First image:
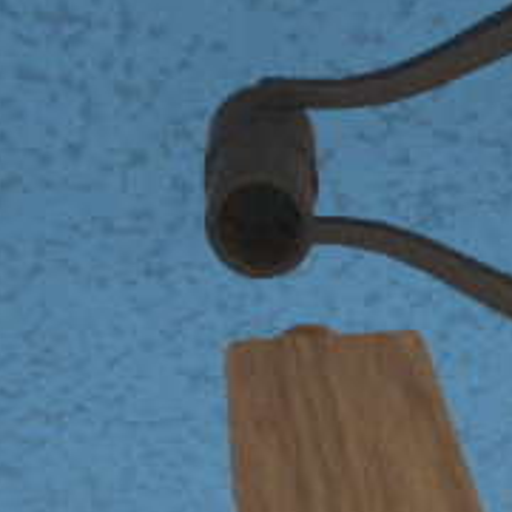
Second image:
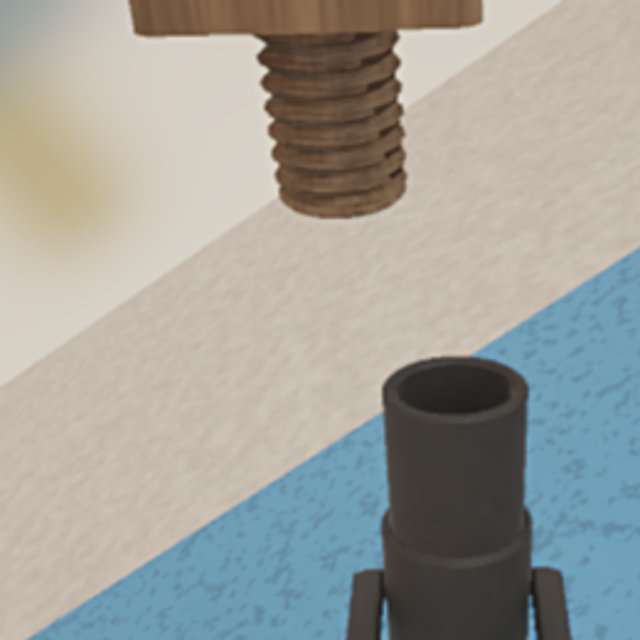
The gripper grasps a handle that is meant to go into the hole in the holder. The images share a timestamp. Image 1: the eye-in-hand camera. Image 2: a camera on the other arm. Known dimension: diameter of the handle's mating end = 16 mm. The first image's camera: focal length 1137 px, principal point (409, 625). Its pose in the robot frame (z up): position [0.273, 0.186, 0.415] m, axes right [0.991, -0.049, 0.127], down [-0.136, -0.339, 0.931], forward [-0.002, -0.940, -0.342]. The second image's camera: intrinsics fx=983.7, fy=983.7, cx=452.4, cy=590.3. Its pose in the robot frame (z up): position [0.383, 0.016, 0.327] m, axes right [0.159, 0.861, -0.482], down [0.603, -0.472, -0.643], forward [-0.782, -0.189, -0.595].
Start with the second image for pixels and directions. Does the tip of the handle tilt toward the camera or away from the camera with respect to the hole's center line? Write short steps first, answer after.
If it were straight, the handle would be seen about 74° from end-on
It's seen about 67° from end-on
Its rear end leans 74 - 67 = 7° toward the camera, so its tip points away from the camera
Answer: Away

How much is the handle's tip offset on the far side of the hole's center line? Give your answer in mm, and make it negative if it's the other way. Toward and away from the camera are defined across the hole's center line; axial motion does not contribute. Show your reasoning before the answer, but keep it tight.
The second image: tip at (343, 192), hole at (455, 385)
The first image: tip at (306, 360), hole at (260, 227)
Let g be the gap along the axis, d the offset away from the second image's camera, and s the offset to the right in the second image
s ≈ -13.5 mm
In the second image it looks 22.9 mm out along the axis: 0.9 g + 0.44 d + 0.02 s = 22.9
In the first image it looks 9.1 mm across the axis (right is positive): -0.99 d - 0.11 s = 9.1
Solving: g = 29.5 mm, d = -7.7 mm
Answer: -7.7

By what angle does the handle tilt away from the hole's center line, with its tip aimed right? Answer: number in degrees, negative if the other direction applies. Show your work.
Tip at (343, 192)
10 mm back along its center line: (334, 104)
If it were straight, that would be at (336, 101)
The difference has a component of 1.6 px left
At about 8.85 px/mm, that's 1.6 / 8.85 = 0.2 mm
Its rear end leans asin(0.2 / 10) = 1° that way, so its tip points right
Answer: 1
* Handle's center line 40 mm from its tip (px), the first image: (343, 482)
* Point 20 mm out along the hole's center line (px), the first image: (258, 270)
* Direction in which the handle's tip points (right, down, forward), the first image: [-0.22, -0.66, 0.72]
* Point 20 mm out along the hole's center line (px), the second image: (453, 247)
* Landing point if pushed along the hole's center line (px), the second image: (360, 414)
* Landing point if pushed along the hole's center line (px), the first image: (303, 291)

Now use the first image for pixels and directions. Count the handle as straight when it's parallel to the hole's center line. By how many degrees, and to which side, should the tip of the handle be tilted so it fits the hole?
7° to the right

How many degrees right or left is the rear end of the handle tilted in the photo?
7° right.
